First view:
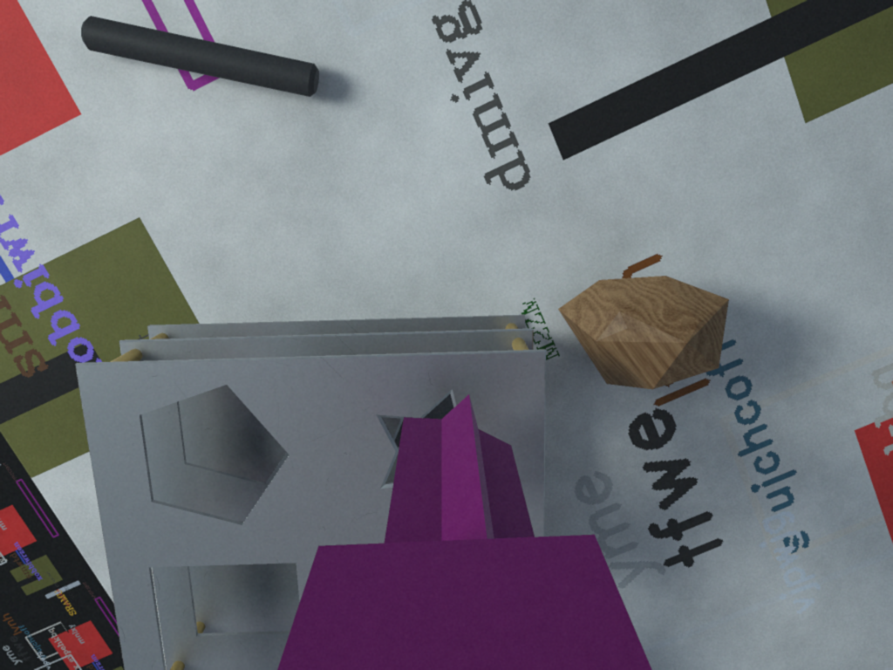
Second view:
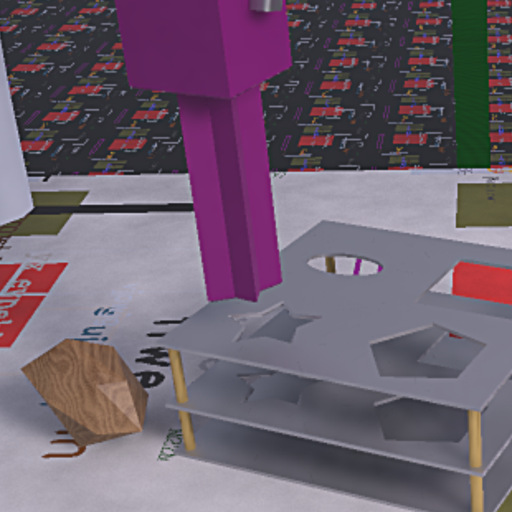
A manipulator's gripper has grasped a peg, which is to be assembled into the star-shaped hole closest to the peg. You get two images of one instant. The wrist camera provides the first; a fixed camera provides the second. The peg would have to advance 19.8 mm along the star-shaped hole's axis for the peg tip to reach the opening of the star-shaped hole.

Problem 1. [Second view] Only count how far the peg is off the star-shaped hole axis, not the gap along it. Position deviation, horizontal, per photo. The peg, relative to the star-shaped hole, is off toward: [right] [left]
Left
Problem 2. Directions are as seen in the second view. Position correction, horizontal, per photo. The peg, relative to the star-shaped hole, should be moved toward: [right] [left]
Right
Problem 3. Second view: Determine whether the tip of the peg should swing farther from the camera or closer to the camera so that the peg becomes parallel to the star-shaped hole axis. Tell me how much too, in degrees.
0 degrees
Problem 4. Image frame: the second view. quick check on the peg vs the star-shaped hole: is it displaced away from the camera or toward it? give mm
toward the camera, 4.2 mm
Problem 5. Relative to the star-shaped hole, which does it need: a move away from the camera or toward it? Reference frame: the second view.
away
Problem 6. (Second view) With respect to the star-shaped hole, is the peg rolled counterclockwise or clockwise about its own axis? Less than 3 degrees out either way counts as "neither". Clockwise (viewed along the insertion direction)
neither
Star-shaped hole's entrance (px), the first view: (432, 450)
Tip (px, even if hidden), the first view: (452, 446)
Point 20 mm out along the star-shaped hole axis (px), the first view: (432, 476)
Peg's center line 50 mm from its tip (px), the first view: (456, 530)
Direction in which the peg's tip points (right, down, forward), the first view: [-0.01, -0.23, 0.97]
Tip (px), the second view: (241, 289)
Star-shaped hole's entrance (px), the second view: (271, 323)
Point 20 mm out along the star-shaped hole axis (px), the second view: (266, 281)
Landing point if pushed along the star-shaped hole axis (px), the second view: (246, 330)
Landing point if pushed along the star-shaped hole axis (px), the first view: (451, 422)
